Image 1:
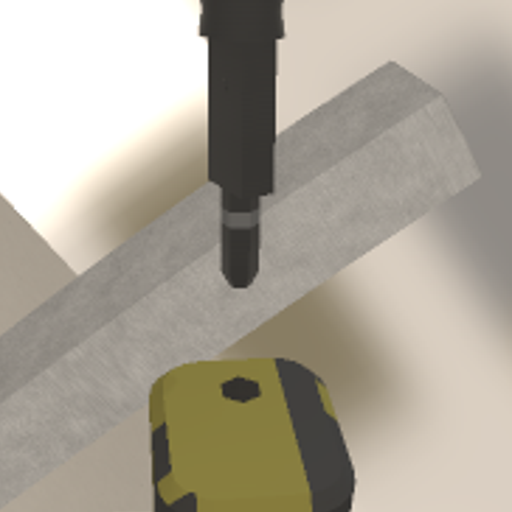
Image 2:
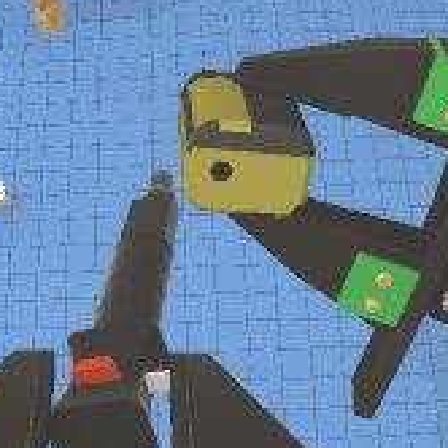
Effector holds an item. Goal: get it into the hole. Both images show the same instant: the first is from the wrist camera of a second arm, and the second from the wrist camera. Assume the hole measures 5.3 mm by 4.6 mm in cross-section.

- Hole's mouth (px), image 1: (240, 389)
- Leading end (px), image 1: (239, 284)
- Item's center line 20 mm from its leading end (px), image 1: (240, 134)
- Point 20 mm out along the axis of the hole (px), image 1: (247, 244)
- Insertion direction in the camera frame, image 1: [-0.03, 0.73, 0.68]
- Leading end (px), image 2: (163, 175)
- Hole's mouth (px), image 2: (221, 171)
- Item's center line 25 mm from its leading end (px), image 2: (148, 235)
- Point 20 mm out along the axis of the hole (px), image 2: (229, 215)
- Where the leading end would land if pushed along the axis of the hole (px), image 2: (162, 160)
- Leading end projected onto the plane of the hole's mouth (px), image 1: (238, 330)

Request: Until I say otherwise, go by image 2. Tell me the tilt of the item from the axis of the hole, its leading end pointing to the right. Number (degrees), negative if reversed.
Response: 7

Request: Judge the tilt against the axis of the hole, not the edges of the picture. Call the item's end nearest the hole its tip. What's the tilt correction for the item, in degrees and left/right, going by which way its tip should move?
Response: 7° left

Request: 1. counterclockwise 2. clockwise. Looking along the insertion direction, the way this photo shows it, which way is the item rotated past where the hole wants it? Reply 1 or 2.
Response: 1

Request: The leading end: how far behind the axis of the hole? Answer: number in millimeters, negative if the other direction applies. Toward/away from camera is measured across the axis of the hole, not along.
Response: -3.9

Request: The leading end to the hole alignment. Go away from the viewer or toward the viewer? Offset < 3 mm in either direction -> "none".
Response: Away

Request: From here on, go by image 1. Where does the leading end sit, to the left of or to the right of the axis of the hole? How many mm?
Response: 0.6 mm left
